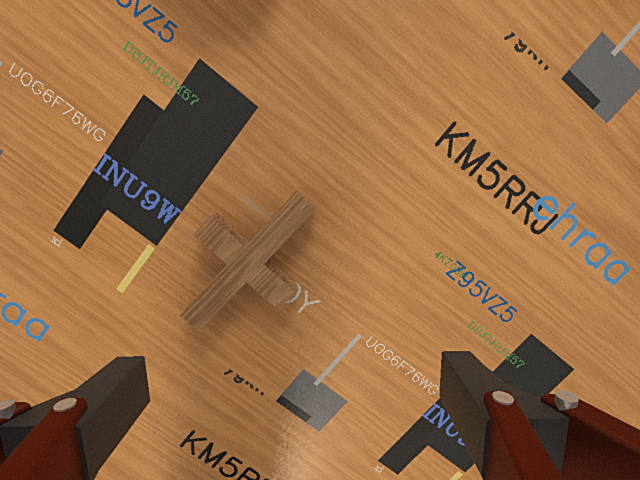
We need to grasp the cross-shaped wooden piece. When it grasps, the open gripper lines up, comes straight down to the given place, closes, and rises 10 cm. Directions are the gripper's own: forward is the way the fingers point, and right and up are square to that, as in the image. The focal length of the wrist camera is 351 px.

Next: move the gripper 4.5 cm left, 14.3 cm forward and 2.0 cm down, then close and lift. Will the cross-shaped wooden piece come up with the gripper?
Yes
